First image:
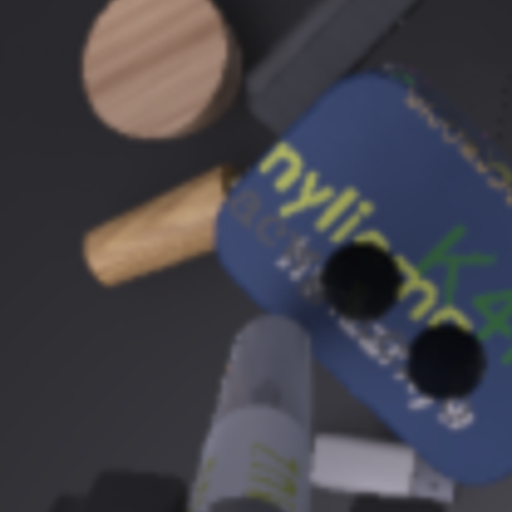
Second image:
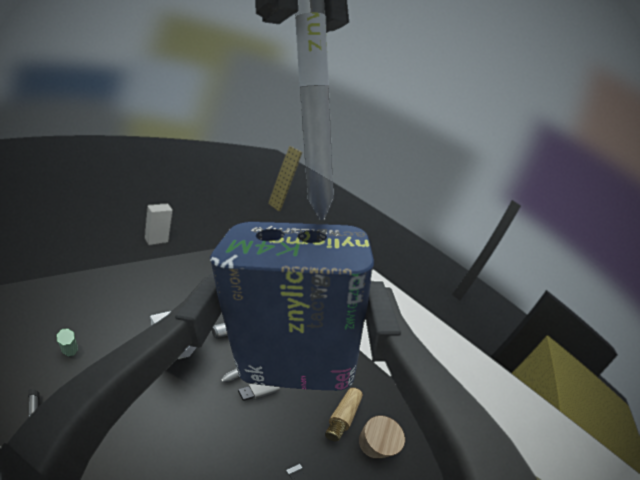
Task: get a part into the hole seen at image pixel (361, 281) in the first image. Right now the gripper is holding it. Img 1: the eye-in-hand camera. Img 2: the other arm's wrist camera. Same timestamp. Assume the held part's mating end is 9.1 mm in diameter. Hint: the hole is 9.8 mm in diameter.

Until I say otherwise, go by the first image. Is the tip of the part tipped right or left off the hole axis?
Left

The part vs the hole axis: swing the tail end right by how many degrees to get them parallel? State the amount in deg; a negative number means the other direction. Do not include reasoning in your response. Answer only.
-6

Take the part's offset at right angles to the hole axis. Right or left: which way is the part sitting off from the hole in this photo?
left

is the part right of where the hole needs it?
no

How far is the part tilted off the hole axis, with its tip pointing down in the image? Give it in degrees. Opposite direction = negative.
0

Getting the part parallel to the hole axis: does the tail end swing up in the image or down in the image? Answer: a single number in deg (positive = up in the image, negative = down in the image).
0

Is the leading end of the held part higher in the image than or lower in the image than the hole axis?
Lower

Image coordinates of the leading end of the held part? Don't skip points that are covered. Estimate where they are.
(275, 338)

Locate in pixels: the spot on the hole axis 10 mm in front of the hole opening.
(355, 297)

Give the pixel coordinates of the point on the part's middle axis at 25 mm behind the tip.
(267, 392)

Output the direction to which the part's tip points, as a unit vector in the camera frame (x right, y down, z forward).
[-0.08, -0.20, 0.98]

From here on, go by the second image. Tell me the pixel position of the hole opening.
(312, 236)

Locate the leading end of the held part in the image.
(321, 218)

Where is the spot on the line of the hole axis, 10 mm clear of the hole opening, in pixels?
(312, 207)

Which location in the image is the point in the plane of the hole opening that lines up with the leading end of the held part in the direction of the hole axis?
(321, 222)

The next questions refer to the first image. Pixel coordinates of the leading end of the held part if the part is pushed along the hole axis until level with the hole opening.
(276, 335)

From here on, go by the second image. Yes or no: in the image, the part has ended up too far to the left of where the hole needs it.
No
